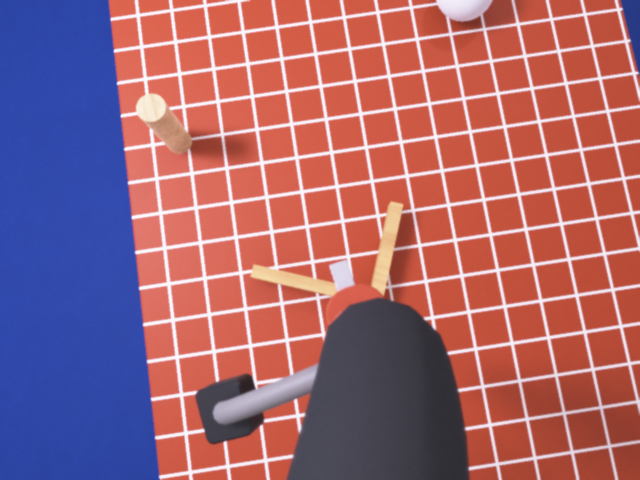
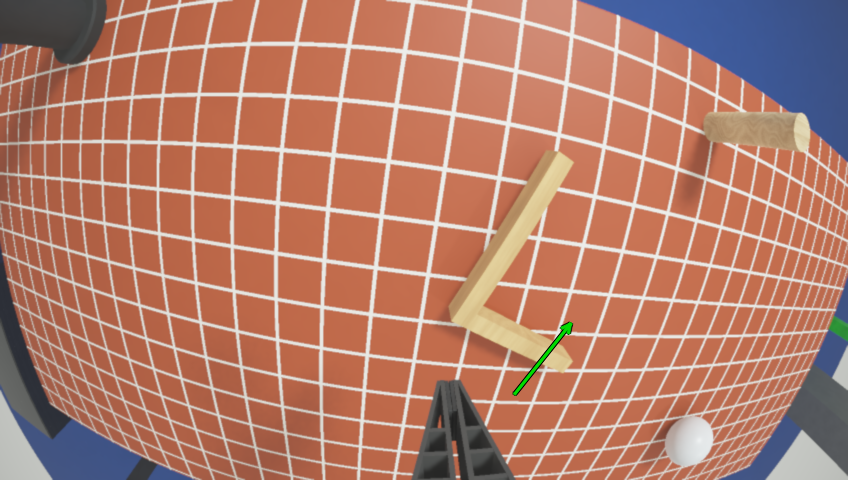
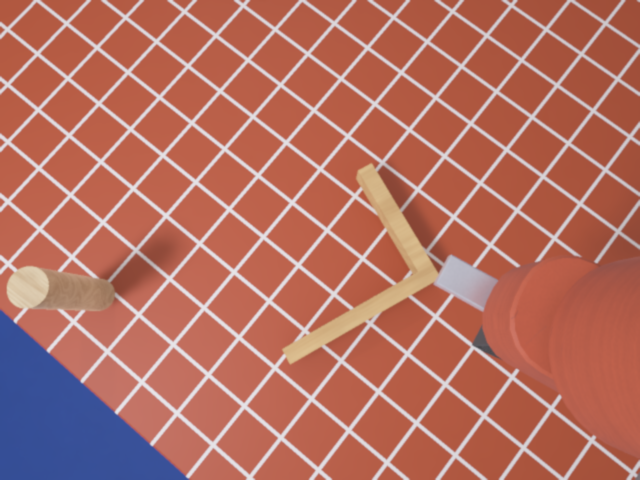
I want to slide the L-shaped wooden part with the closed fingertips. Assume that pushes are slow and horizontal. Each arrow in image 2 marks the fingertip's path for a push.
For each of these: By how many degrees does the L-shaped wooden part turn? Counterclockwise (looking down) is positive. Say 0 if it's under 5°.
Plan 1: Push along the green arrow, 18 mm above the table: 24
